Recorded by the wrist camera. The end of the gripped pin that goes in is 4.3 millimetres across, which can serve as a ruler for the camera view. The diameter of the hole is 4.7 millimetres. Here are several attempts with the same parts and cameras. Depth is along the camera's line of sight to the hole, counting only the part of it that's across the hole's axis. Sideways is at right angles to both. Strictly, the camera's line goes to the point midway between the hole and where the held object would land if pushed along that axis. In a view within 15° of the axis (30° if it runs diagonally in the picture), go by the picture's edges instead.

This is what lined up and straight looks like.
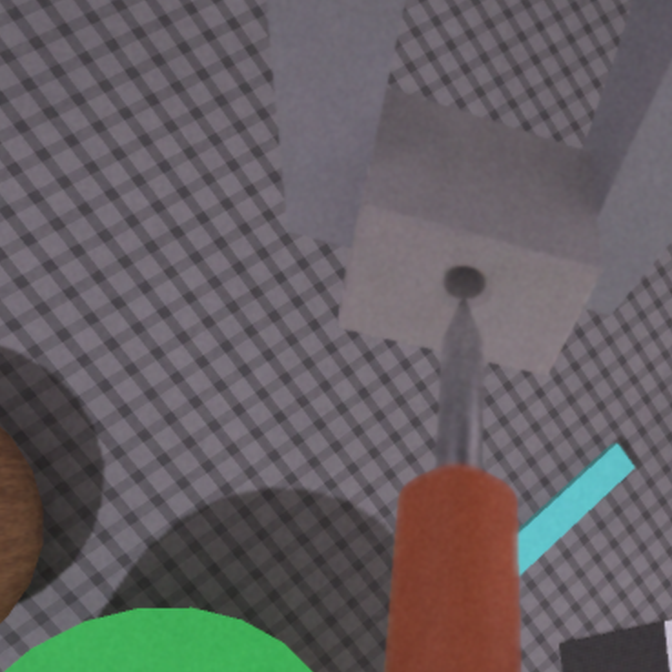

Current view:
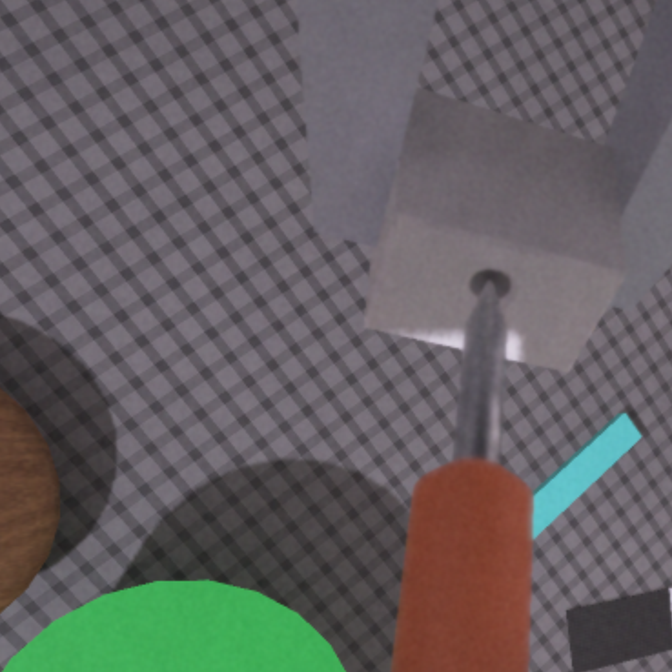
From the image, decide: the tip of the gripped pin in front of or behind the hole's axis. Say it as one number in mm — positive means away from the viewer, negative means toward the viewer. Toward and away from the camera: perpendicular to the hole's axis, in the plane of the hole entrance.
-4.0
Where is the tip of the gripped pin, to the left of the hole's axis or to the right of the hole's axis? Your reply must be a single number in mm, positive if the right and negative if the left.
0.0
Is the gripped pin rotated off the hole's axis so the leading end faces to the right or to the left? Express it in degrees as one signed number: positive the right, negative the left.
3
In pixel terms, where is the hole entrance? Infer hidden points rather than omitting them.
(489, 290)
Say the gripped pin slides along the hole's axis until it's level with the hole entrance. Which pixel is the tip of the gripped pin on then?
(489, 263)
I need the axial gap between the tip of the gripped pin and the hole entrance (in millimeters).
3.0 mm

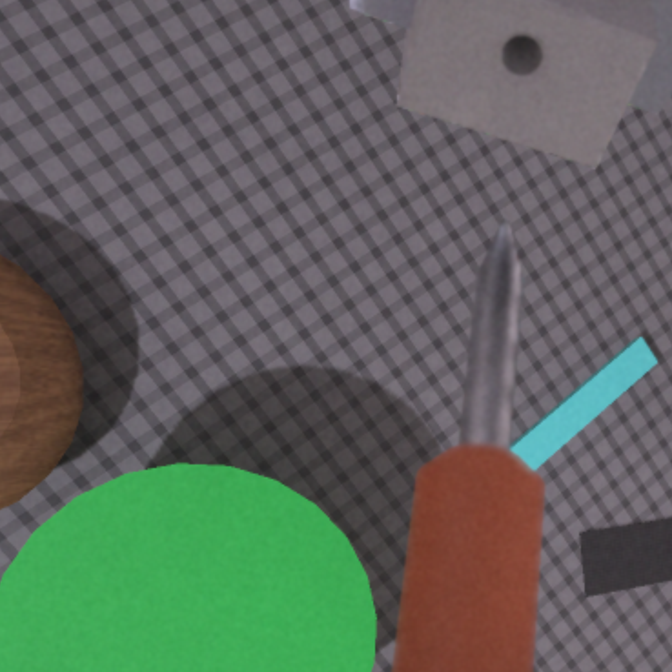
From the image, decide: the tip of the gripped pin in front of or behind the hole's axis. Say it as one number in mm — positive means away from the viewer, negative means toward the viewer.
-0.6
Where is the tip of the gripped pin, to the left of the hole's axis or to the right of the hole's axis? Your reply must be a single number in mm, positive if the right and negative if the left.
-1.5
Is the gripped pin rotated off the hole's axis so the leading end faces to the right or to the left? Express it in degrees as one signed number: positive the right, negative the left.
4
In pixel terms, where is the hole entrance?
(521, 60)
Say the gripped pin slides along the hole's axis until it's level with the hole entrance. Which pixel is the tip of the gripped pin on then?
(508, 54)
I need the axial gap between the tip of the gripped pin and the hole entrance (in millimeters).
27.6 mm

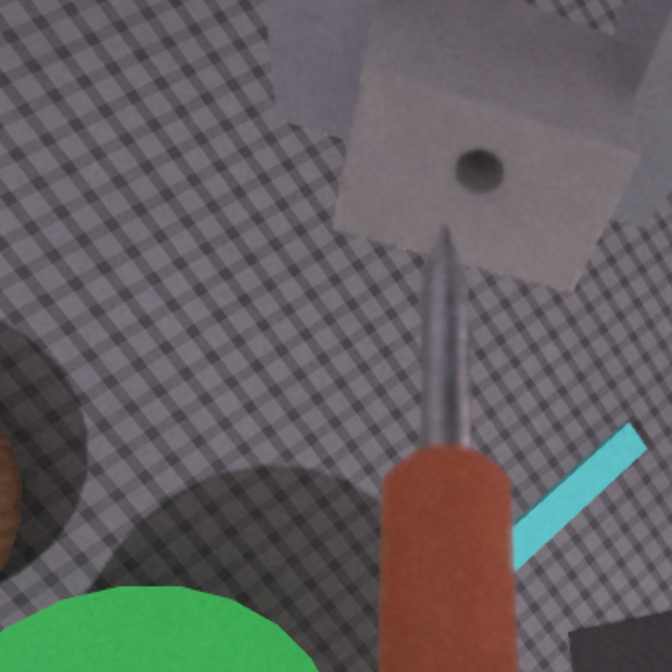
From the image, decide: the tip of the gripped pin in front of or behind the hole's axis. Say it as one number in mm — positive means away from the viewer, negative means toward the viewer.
3.5
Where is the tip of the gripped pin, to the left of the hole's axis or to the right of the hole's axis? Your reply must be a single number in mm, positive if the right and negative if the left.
-3.1
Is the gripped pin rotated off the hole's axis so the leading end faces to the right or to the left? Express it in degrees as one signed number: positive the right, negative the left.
-3
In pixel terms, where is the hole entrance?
(479, 177)
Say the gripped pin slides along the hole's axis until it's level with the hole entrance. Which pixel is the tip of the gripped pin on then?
(445, 206)
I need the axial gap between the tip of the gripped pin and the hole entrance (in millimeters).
2.9 mm

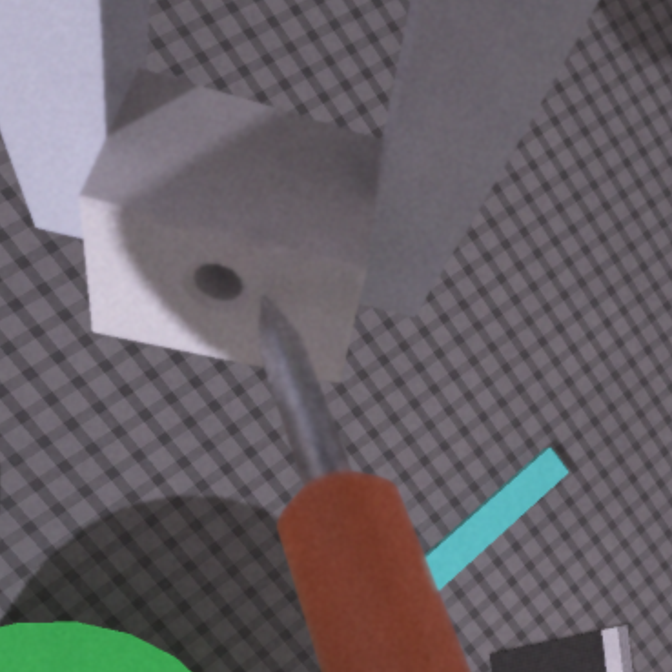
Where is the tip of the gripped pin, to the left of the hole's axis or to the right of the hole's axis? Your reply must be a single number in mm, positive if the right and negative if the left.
4.5
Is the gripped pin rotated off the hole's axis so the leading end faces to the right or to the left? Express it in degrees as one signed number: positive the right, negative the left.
-22
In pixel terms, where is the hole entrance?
(216, 288)
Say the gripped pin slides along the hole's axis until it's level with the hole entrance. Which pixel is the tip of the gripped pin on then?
(265, 294)
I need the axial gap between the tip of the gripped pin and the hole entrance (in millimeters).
0.5 mm

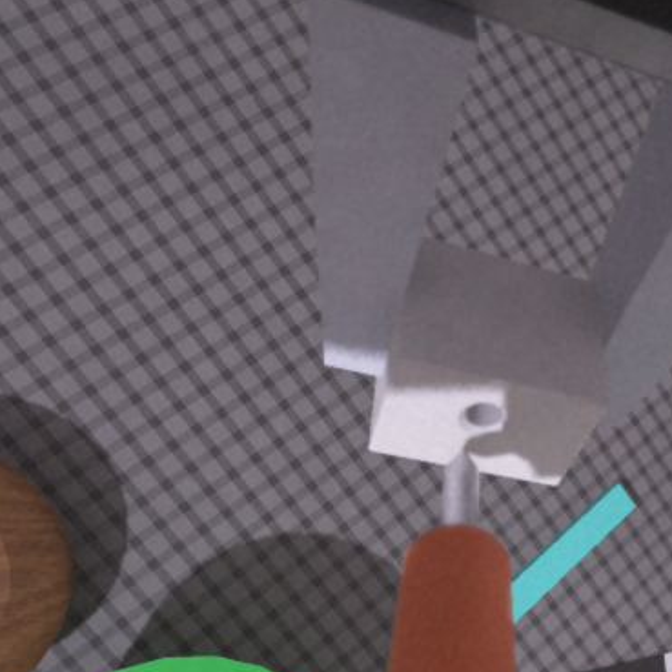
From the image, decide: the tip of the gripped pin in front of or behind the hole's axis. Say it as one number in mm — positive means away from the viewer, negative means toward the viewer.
5.8
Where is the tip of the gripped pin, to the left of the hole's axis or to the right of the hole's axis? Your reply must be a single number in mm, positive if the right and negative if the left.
-2.6
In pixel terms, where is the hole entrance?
(484, 420)
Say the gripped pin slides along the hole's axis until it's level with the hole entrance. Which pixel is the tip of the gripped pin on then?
(462, 449)
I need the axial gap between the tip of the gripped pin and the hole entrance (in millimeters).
0.3 mm

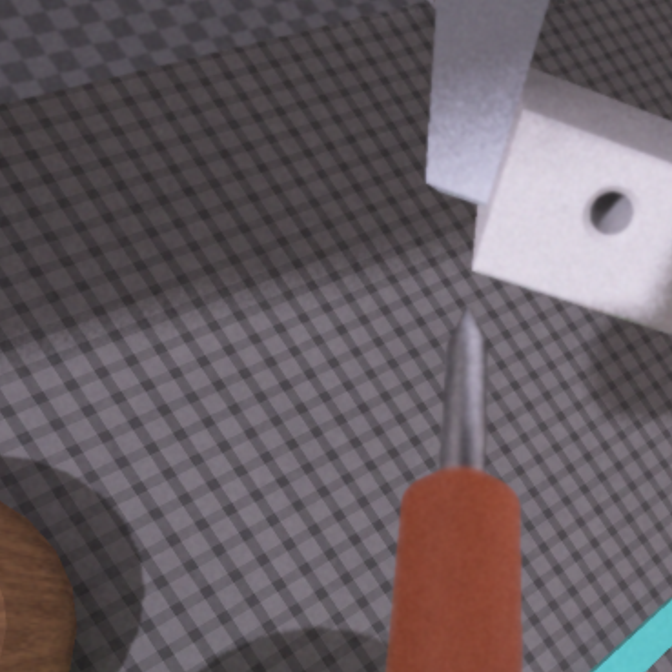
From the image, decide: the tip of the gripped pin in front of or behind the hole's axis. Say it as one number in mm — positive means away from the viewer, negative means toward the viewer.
8.0
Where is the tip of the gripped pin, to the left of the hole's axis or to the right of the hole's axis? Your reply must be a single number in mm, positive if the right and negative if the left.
-16.0
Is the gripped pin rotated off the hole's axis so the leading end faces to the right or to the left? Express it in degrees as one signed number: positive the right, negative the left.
1
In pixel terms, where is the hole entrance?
(612, 216)
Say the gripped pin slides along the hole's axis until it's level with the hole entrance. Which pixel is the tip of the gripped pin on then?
(469, 300)
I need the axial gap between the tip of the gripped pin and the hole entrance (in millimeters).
2.1 mm

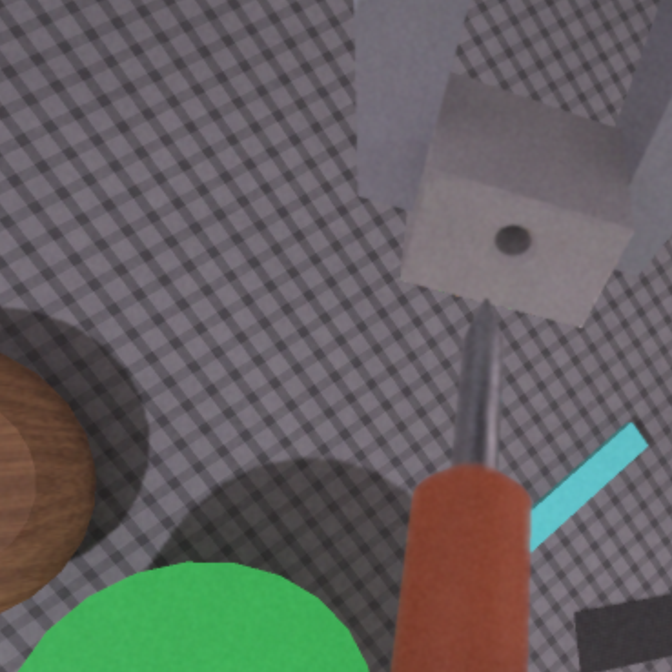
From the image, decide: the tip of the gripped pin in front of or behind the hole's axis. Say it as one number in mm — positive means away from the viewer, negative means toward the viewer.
-5.8
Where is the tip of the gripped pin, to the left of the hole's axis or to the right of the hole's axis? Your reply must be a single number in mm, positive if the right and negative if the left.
-3.0
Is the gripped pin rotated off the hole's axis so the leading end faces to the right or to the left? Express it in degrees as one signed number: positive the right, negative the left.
2
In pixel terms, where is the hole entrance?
(512, 245)
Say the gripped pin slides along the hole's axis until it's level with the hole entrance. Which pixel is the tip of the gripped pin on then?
(488, 204)
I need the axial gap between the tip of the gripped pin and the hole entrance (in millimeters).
16.9 mm
